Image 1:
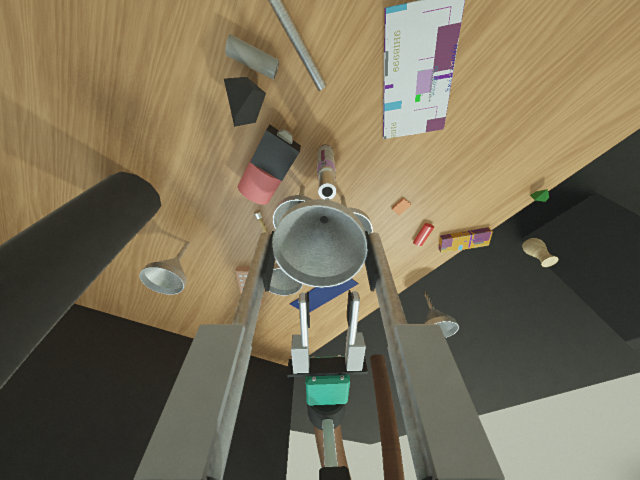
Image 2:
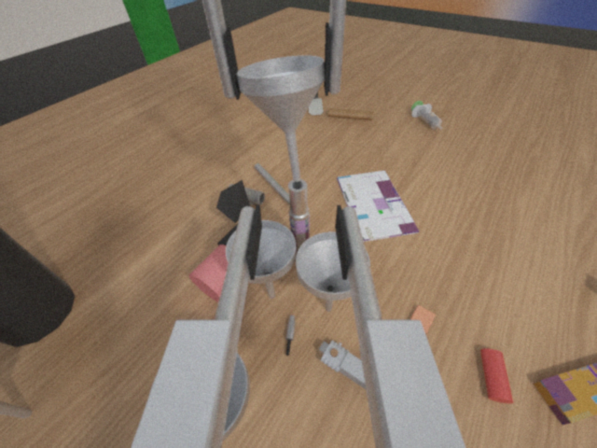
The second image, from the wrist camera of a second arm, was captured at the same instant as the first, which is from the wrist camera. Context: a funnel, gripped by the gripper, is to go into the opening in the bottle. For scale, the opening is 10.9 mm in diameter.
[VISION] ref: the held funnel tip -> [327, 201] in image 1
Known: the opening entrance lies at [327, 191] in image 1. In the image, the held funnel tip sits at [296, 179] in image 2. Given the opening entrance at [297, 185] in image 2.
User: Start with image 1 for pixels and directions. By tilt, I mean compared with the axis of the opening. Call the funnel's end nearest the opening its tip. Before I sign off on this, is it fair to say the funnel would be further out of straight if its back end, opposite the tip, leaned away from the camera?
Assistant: No

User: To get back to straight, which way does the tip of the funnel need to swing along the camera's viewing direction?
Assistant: Toward the camera

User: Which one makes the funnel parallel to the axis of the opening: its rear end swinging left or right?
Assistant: right

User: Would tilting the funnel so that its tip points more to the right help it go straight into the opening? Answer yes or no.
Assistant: no

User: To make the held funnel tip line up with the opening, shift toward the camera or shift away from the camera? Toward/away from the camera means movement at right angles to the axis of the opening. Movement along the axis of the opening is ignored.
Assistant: toward

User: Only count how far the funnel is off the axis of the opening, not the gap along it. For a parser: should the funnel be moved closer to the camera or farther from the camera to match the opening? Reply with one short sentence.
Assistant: It should be moved closer to the camera.

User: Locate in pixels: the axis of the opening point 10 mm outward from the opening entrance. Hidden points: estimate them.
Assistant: [327, 197]

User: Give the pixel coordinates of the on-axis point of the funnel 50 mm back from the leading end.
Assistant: [323, 224]

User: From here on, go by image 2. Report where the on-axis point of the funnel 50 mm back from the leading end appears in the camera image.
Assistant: [288, 120]

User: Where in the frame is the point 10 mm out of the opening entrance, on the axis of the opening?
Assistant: [297, 176]

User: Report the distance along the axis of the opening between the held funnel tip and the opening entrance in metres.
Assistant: 0.010 m

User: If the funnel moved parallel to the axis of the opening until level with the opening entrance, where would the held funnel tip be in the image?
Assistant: [297, 188]

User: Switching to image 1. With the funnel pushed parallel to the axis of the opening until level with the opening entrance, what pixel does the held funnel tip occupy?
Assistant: [327, 195]

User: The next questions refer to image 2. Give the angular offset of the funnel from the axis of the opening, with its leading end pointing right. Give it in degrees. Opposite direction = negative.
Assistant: 5

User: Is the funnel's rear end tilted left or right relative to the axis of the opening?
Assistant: left
